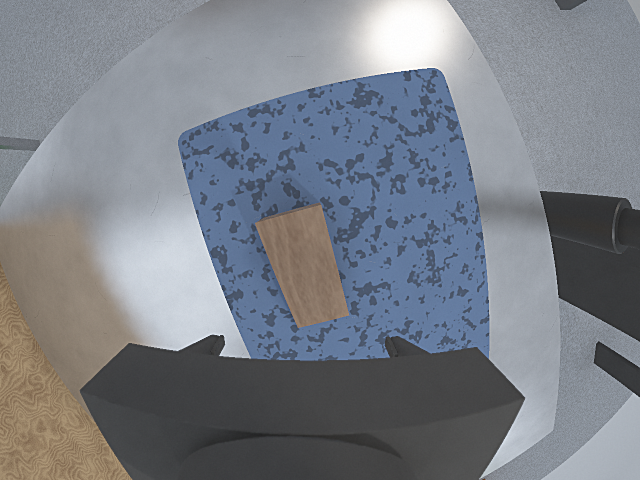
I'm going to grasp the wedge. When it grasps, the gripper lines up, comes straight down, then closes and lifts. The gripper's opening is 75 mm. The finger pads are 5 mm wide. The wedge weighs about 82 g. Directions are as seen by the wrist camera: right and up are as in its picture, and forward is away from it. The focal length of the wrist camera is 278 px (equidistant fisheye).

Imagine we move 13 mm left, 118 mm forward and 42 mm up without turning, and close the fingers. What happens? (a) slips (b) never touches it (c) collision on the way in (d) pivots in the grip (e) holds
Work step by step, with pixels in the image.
Open fingertips: (253, 245) and (339, 246)
Their height above the table: 18 mm
Way in: clear.
The fingers overlap it by 17 mm from their tips.
Width at the pads: 55 mm
Once gripped, the pads press on it about 15° from head-on.
Weight: about 82 g
Center of mass: (302, 255), 10 mm horizontally from the middle of where it's gripped
The pads can hold that.
Answer: e

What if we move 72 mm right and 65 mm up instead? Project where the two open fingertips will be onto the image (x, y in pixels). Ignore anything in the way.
(381, 198) and (512, 206)

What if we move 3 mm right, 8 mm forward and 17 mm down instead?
(238, 365) and (384, 366)
